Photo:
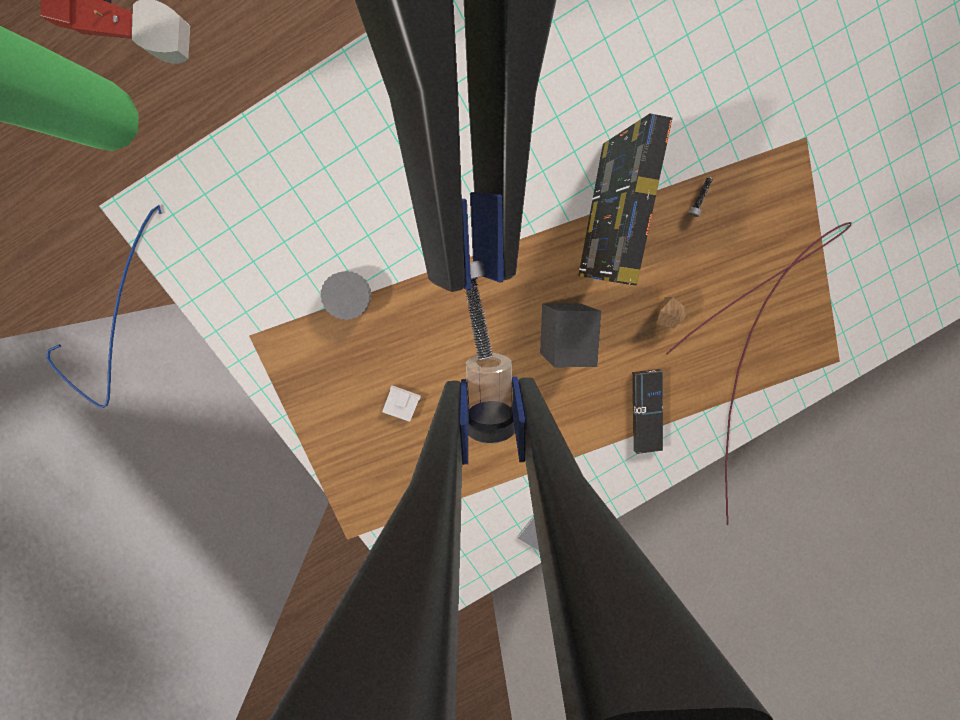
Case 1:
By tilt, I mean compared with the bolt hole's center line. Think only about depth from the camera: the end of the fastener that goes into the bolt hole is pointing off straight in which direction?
Toward the camera

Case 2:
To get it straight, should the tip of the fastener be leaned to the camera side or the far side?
Lean it 15.6° to the far side.

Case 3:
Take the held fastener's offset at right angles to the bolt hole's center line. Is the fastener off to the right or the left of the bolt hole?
It's off to the left.

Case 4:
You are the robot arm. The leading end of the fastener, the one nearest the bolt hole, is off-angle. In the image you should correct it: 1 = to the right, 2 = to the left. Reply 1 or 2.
2

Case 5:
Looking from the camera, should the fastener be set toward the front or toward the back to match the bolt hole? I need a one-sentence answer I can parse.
It should be set toward the front.

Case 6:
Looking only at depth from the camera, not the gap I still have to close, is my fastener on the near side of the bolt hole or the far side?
It's on the far side.
